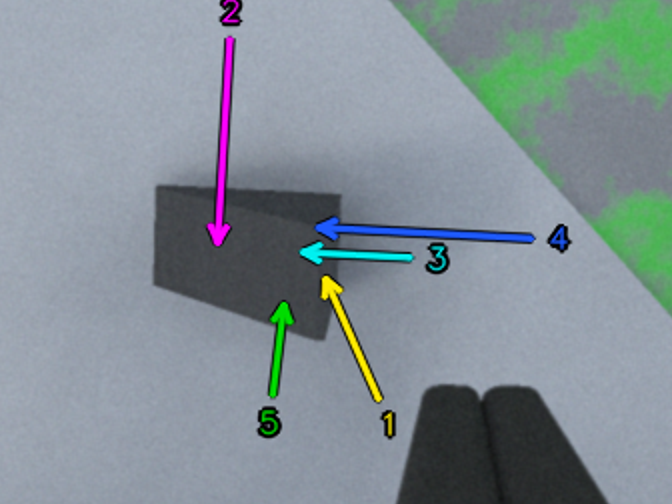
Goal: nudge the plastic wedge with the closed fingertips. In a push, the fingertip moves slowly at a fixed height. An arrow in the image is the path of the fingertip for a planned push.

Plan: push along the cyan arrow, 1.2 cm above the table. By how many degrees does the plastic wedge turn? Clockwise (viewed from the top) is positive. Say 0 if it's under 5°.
0
